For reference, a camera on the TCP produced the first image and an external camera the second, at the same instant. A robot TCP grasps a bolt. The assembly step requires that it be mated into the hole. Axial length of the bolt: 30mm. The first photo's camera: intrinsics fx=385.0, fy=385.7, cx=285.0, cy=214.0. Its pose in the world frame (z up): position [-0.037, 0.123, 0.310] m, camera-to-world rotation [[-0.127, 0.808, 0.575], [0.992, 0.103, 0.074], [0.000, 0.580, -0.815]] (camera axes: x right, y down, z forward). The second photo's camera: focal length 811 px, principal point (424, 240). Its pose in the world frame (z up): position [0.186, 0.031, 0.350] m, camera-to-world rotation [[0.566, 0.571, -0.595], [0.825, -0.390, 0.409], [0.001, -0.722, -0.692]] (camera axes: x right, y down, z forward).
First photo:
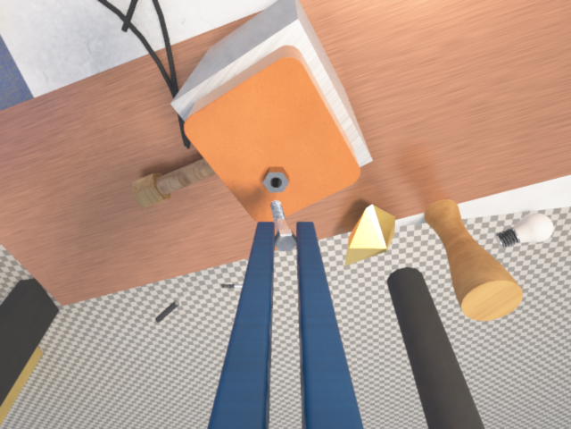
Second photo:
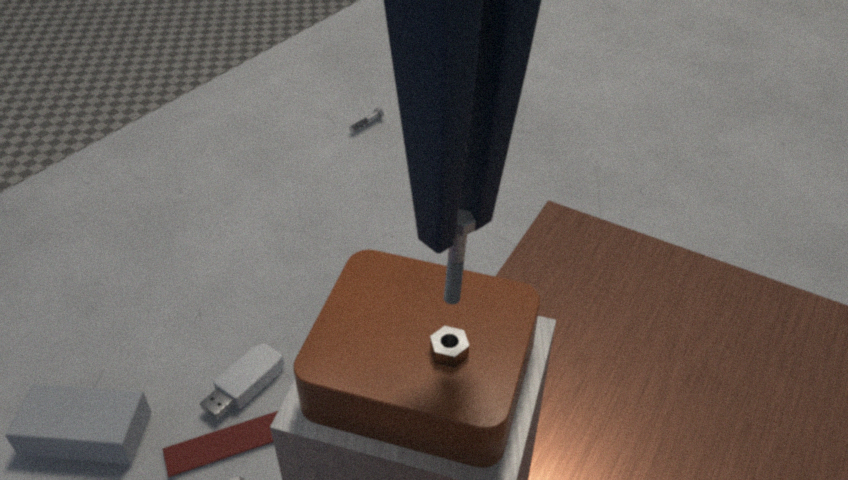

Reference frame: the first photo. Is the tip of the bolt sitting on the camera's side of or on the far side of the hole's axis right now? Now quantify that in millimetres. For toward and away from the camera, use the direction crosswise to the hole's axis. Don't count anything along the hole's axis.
0.0 mm
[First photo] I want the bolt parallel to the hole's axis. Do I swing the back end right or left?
left
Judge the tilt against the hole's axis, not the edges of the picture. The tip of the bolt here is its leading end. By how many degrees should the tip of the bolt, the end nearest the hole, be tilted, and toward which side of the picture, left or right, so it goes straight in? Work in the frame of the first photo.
9° to the right
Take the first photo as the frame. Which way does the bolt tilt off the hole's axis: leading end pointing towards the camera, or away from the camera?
away
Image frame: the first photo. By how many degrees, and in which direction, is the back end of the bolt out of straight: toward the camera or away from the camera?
5°, toward the camera
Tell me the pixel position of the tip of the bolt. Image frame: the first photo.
(275, 204)
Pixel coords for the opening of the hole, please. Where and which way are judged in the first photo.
(276, 182)
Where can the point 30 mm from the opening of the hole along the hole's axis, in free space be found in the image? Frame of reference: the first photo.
(274, 219)
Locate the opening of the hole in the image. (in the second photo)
(449, 340)
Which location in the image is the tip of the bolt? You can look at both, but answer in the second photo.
(451, 299)
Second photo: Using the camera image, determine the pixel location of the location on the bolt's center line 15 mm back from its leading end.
(456, 259)
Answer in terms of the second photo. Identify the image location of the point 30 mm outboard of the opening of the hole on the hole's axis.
(452, 274)
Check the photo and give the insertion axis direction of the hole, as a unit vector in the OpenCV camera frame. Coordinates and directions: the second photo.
[0.00, 0.72, 0.69]
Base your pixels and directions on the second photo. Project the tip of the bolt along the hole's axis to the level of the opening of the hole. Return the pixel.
(450, 340)
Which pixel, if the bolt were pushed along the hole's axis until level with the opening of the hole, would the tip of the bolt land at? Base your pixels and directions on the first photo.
(276, 182)
